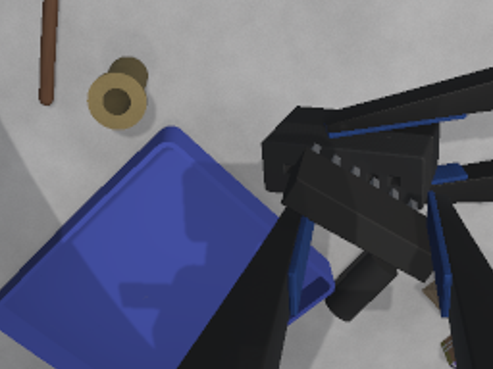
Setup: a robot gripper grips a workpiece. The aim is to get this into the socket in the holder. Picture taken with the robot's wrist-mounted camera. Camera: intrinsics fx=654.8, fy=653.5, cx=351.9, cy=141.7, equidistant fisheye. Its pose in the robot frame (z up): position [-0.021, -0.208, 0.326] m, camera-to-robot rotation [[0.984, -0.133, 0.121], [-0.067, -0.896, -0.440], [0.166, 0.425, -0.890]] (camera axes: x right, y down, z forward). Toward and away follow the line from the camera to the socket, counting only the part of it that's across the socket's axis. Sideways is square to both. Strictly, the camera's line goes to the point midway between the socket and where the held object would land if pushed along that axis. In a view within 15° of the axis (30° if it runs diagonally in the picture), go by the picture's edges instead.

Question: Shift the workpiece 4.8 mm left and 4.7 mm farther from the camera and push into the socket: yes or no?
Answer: No. Tilt the workpiece's tail end 9 degrees left and 11 degrees farther from the camera, pivoting on its leading end. Turn it 31 degrees counterclockwise, as seen from its tail end. Then make that move, and slide it straight in.

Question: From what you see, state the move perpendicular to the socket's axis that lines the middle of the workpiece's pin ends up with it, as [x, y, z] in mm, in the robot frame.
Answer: [-6.0, -1.7, -2.6]

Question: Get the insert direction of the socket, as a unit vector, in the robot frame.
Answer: [0.42, -0.05, -0.91]

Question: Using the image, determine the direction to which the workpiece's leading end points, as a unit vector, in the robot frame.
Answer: [0.19, -0.14, -0.97]

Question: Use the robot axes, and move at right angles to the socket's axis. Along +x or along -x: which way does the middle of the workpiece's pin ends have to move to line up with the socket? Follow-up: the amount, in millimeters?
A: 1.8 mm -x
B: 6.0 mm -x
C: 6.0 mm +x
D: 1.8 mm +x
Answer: B

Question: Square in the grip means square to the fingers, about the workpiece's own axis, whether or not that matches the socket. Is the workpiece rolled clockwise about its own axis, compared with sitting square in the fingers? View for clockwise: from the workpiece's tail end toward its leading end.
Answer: yes

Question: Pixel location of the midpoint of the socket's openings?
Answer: (340, 175)

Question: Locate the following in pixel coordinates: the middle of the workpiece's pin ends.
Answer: (364, 175)

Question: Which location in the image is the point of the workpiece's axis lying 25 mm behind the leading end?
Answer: (363, 223)

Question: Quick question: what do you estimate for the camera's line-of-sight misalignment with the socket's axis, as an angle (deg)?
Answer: 31 degrees

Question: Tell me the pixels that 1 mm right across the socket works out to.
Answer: 4.3

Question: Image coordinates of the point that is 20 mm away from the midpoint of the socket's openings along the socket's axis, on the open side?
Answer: (313, 218)

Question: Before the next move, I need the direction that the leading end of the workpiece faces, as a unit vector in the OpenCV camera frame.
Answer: [0.03, -0.32, 0.95]

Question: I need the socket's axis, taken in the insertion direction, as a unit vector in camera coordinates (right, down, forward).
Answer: [0.26, -0.40, 0.88]

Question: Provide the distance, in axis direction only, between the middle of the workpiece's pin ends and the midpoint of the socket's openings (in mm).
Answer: 2.3 mm

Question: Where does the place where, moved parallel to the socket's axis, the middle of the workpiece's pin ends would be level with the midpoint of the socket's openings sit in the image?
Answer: (367, 171)

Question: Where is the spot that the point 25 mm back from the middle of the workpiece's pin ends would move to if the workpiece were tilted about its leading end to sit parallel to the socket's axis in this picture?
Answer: (332, 232)
